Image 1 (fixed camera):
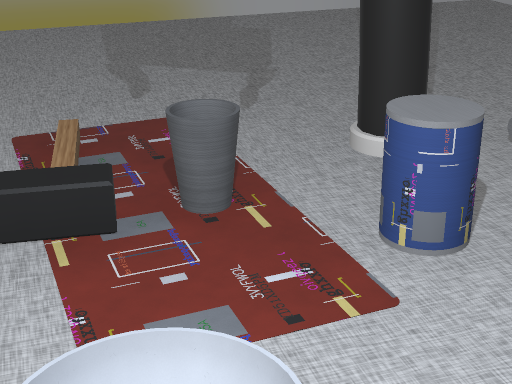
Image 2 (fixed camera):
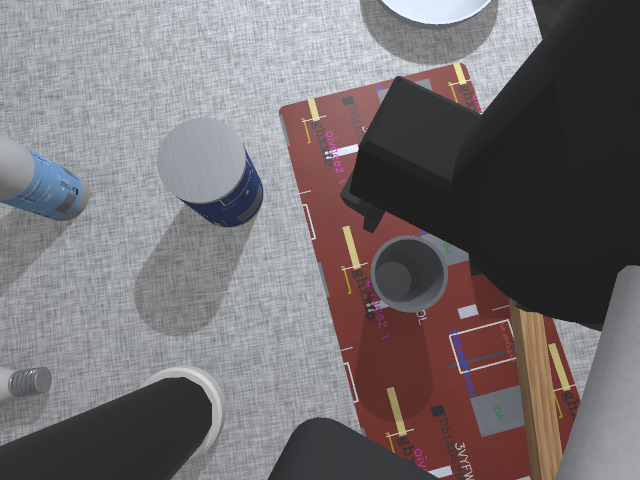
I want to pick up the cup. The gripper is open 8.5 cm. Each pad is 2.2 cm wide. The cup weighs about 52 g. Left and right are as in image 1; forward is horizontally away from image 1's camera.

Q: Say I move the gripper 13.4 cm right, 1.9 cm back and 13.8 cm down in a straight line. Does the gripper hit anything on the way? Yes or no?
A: Yes
